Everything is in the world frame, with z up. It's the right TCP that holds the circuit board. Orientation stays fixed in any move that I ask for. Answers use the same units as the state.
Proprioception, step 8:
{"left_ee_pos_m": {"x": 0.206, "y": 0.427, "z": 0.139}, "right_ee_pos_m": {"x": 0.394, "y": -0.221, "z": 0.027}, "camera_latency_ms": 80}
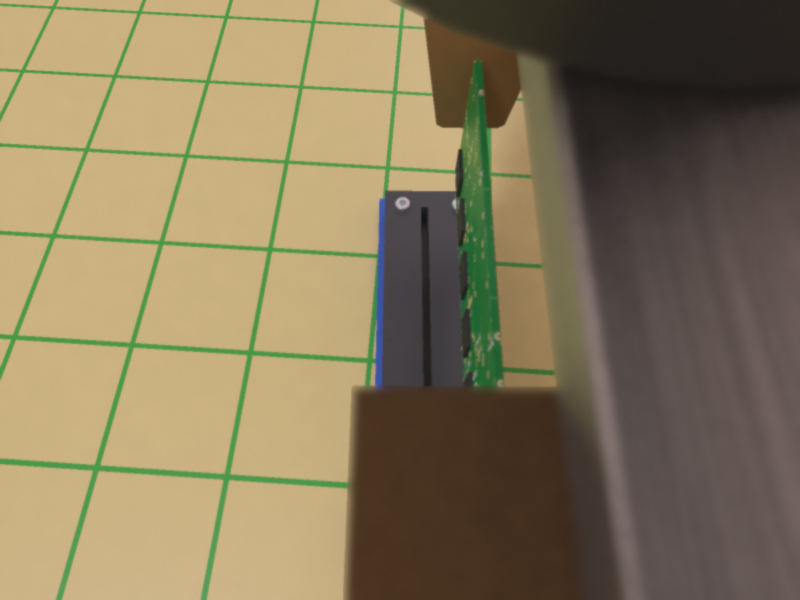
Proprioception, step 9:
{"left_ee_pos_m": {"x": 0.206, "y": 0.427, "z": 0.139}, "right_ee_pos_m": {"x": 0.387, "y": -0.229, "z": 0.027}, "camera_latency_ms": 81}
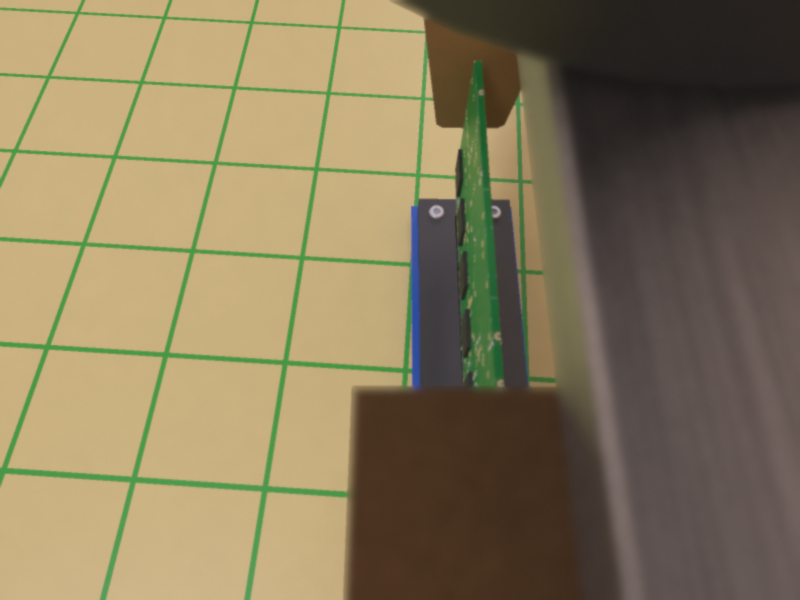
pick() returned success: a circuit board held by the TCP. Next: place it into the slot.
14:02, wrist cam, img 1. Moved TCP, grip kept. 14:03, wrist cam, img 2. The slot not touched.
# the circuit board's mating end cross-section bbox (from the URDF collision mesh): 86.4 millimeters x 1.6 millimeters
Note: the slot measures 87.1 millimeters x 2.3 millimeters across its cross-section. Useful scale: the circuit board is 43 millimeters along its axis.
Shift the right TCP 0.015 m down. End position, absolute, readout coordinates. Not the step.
{"x": 0.387, "y": -0.229, "z": 0.012}
